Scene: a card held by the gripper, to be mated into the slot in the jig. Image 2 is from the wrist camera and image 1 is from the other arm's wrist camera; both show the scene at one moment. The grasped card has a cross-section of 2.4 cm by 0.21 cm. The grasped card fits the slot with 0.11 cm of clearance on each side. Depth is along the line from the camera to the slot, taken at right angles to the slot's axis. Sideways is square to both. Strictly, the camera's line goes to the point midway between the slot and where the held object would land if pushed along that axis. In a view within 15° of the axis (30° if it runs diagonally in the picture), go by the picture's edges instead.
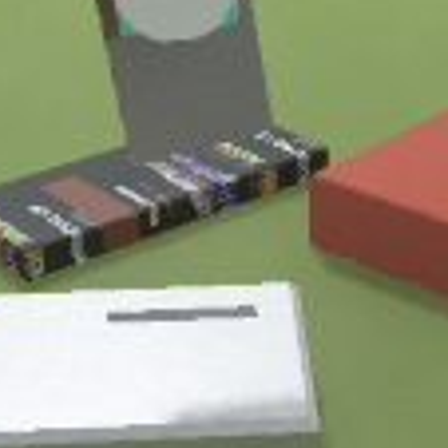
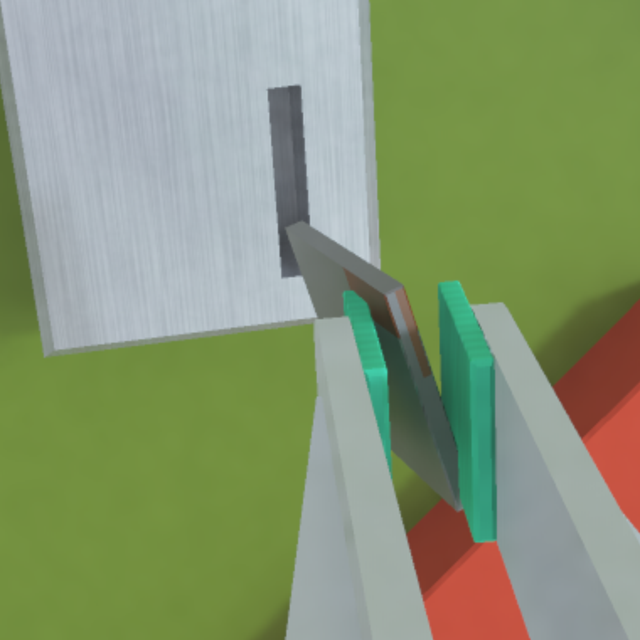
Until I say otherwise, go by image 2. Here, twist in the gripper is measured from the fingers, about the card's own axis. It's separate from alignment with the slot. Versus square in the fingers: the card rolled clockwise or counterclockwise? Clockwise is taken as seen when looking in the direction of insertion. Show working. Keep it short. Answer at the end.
Across its leading end, its midline runs from [318, 322] to [335, 315]
Square in the fingers, that would run from [318, 320] to [335, 317]
So it's rolled about 15° counterclockwise
Answer: counterclockwise

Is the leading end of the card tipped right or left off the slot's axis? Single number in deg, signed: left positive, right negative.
11

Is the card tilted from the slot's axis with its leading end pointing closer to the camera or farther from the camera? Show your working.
Leading end at [327, 319]
30 mm back along its center line: [424, 396]
If it were straight, that would be at [377, 446]
The difference has a component of 25.4 px closer to the camera
At about 8.9 px/mm, that's 25.4 / 8.9 = 2.9 mm
Its back end leans asin(2.9 / 30) = 6° that way, so its leading end points farther from the camera
Answer: farther

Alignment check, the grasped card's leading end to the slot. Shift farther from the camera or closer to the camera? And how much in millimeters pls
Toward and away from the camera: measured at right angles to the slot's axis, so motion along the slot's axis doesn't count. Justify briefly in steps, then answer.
Image 2: leading end at [327, 319], slot at [290, 184]
Image 1: leading end at [203, 146], slot at [181, 314]
Let g be the gap along the axis, d the offset away from image 2's camera, and s the offset to the right in image 2
s ≈ -2.1 mm
In image 2 it looks 15.7 mm out along the axis: 0.36 g + 0.93 d + 0.01 s = 15.7
In image 1 it looks 27.0 mm out along the axis: 0.87 g + 0.13 d + 0.47 s = 27.0
Solving: g = 31.5 mm, d = 4.7 mm
Answer: closer, 4.7 mm

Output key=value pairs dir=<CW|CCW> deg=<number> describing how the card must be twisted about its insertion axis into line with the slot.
dir=CW deg=14
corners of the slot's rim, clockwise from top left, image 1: [107, 311], [256, 305], [257, 317], [105, 324]
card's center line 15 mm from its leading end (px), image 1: [184, 55]
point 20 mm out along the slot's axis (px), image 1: [175, 210]
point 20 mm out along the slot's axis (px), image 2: [314, 240]
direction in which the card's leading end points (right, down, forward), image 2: [-0.21, -0.31, 0.93]
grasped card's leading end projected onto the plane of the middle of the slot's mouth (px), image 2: [288, 221]
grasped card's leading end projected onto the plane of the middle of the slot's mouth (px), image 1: [210, 315]

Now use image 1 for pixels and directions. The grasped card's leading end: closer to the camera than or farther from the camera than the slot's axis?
closer
